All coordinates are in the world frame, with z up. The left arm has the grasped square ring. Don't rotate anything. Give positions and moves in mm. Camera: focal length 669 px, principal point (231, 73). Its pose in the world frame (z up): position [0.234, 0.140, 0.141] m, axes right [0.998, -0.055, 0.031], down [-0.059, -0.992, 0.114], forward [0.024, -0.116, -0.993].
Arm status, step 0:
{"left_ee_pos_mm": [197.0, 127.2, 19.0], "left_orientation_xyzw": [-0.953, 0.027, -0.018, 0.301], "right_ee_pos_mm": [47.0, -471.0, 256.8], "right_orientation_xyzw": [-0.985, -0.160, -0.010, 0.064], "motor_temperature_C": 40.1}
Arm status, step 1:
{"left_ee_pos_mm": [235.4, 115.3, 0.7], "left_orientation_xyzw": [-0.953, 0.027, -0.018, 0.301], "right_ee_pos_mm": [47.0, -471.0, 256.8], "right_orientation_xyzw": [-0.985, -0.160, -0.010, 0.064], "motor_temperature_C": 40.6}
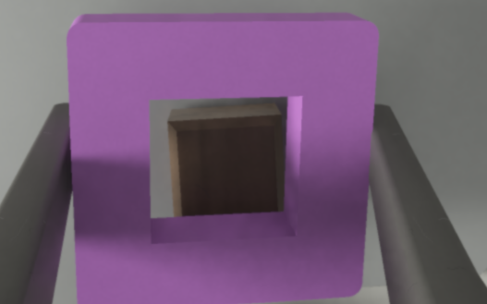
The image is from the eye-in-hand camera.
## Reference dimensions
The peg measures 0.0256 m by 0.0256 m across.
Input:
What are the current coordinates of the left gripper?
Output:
[235.4, 115.3, 0.7]
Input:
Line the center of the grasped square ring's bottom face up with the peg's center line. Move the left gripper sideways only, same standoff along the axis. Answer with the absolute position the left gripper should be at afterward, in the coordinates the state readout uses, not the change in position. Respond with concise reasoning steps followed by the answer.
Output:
Now at [235.4, 115.3, 0.7]
Move by [1.8, -7.4, 0.0]
x: 235.4 + 1.8 = 237.2
y: 115.3 - 7.4 = 107.9
z: 0.7 + 0.0 = 0.7
Answer: [237.2, 107.9, 0.7]
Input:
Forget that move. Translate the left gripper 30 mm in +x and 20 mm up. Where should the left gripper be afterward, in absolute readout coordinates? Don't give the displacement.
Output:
[265.4, 115.3, 20.7]
